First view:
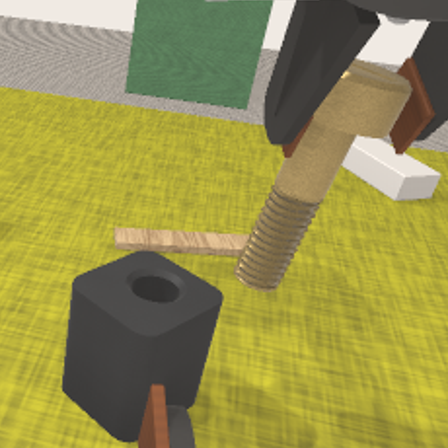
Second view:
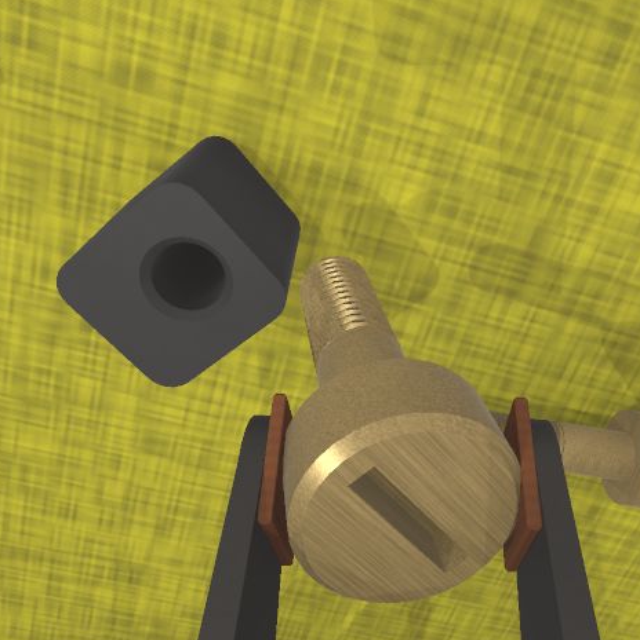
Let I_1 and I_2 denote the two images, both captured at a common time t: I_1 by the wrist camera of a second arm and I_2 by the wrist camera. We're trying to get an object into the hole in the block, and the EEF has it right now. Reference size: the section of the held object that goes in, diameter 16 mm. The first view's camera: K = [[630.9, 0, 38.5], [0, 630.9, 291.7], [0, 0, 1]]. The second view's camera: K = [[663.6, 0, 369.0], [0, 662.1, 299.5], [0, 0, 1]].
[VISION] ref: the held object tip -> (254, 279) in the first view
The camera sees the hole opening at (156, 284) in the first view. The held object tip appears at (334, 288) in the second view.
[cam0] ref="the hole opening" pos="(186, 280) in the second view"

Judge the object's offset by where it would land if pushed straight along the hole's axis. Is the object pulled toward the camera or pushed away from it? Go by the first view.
pushed

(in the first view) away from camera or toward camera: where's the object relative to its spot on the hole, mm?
away from camera, 11.3 mm

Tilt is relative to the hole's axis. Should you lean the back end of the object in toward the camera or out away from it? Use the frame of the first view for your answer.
toward

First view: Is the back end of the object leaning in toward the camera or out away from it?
away

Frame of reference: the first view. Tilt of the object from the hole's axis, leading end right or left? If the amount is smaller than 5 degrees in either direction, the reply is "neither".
left

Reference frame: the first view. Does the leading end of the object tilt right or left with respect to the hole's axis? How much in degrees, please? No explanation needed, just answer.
8 degrees left

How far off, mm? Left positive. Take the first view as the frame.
-31.3 mm

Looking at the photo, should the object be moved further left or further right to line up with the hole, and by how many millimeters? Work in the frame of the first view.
Further left, 31.3 mm

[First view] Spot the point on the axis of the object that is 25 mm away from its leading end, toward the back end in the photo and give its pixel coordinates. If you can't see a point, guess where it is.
(286, 215)

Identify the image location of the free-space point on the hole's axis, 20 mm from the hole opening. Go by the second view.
(163, 321)

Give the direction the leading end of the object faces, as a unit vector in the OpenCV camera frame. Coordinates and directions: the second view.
[-0.18, -0.42, 0.89]

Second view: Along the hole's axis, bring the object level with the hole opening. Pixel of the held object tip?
(334, 280)

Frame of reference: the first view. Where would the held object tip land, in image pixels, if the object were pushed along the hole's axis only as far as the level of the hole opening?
(252, 289)

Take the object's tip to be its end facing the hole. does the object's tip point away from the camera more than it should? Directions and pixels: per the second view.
yes

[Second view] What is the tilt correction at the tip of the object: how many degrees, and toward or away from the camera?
3° toward the camera
